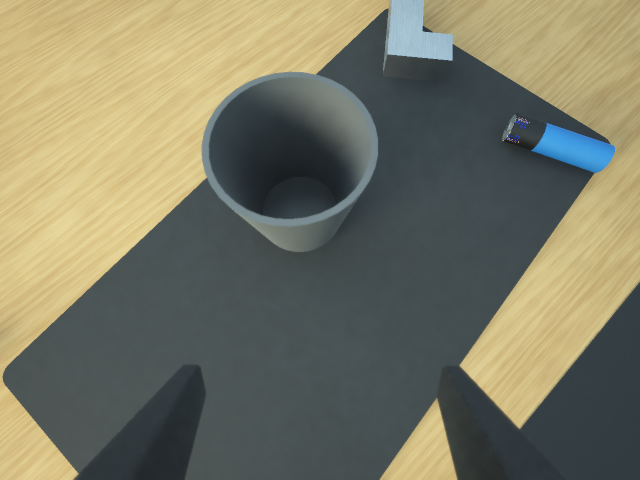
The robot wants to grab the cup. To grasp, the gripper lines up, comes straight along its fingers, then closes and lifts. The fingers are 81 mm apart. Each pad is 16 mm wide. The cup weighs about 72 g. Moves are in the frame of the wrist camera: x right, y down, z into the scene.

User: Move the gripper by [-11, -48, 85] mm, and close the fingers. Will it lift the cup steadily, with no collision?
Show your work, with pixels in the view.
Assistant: Open fingertips: [232, 240] and [372, 241]
Their height above the table: 43 mm
Way in: clear.
The fingers overlap it by 12 mm from their tips.
They meet a corner or a slope.
That's too steep for friction to hold.
Answer: No
